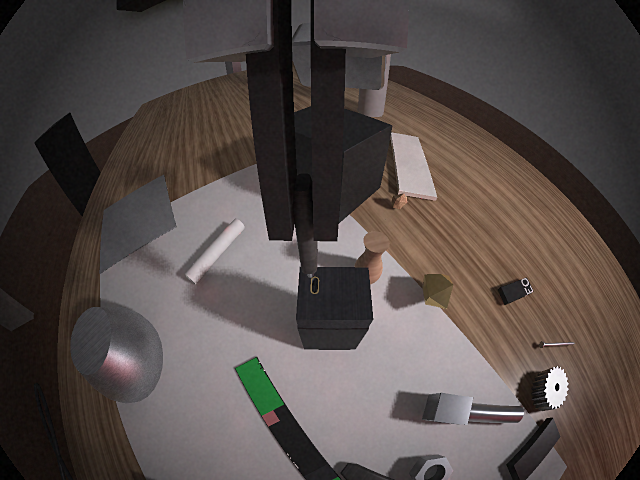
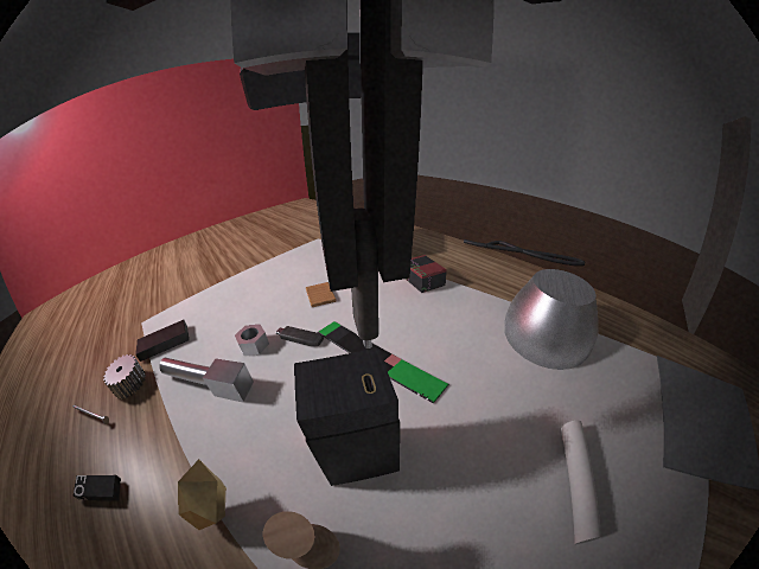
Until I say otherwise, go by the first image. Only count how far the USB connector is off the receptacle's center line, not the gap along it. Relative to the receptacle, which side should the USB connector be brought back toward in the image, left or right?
Right

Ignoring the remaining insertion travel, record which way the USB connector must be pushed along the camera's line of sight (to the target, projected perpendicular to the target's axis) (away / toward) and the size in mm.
Away, 2.7 mm

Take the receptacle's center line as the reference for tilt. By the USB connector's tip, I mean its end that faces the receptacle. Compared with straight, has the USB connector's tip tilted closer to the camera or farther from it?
Closer to the camera.

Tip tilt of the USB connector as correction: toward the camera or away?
As correction, the tip should be tilted 5° away from the camera.

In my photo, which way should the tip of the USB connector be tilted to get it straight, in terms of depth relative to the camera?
Away from the camera
